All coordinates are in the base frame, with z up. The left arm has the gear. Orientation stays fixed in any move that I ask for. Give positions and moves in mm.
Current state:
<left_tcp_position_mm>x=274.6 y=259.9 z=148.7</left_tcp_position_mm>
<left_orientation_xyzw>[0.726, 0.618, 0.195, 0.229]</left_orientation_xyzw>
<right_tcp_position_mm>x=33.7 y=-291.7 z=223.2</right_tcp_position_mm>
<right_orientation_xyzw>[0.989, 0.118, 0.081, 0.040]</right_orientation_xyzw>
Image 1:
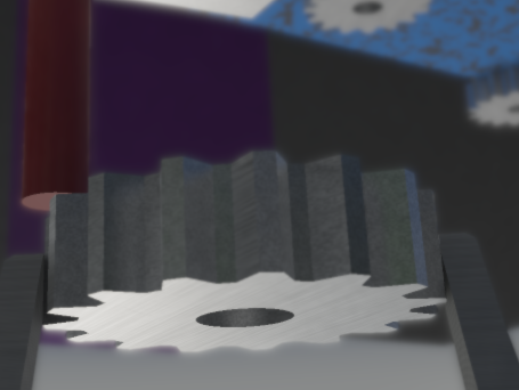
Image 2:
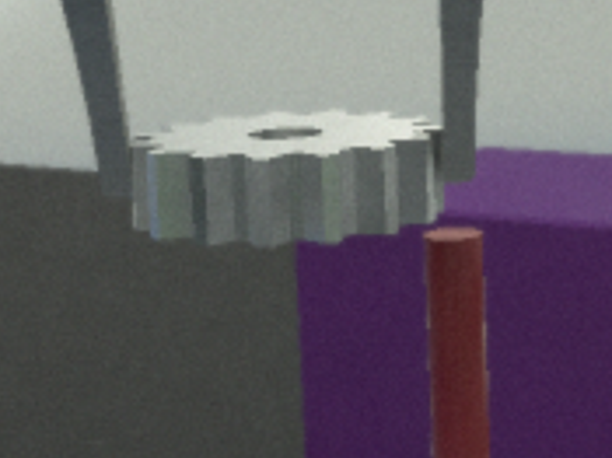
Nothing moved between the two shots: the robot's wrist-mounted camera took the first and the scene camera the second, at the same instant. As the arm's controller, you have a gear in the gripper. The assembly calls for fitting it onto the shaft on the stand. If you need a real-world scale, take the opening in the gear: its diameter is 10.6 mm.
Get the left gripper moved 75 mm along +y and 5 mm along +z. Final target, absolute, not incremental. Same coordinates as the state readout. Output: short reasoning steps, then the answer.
Now at x=274.6 y=259.9 z=148.7
Move by x=0.0 y=75.0 z=5.0
x: 274.6 + 0.0 = 274.6
y: 259.9 + 75.0 = 334.9
z: 148.7 + 5.0 = 153.7
Answer: x=274.6 y=334.9 z=153.7
